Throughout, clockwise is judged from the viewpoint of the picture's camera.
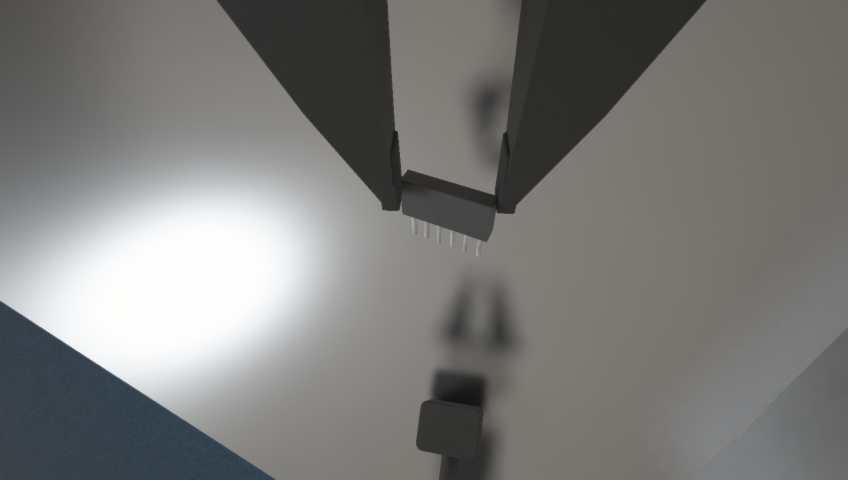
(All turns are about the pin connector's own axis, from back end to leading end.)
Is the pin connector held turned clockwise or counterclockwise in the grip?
clockwise
